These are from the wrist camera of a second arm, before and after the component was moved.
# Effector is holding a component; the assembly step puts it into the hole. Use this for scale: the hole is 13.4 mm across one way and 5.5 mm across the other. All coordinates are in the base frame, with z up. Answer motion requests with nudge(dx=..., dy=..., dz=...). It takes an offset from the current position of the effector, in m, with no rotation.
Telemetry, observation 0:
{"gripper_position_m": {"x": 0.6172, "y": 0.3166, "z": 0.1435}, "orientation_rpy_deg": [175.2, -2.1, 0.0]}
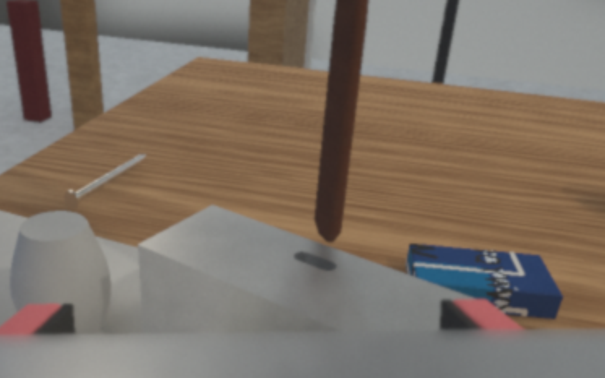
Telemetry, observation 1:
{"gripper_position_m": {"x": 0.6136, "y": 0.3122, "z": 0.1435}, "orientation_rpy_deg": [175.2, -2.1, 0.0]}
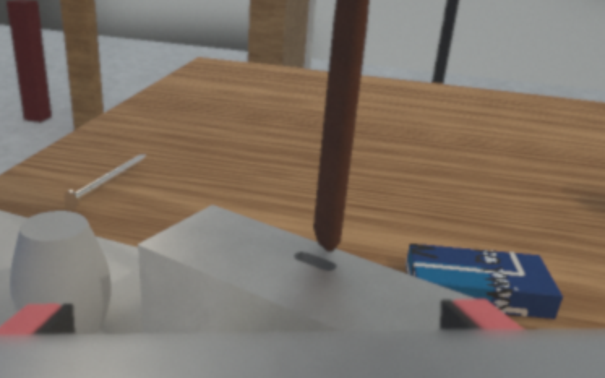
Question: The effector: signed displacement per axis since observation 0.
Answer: {"x": -0.0036, "y": -0.0044, "z": 0.0000}

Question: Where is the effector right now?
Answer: {"x": 0.6136, "y": 0.3122, "z": 0.1435}
